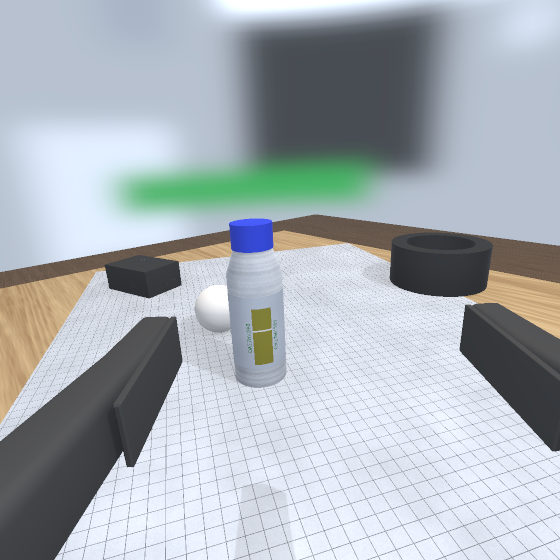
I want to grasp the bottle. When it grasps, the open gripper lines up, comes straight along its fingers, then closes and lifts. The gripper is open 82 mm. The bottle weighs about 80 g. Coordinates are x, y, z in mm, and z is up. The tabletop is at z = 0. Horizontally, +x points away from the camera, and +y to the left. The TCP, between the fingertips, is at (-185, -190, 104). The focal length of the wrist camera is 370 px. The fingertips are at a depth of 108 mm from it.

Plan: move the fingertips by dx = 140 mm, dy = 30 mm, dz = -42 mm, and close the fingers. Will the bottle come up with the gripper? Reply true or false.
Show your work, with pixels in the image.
Open fingertips: (196, 299) and (315, 294)
Their height above the table: 62 mm
Way in: clear.
The fingers overlap it by 16 mm from their tips.
Width at the pads: 36 mm
Once gripped, the pads press on it about 10° from head-on.
Weight: about 80 g
Center of mass: (256, 309)
The pads can hold that.
Answer: true
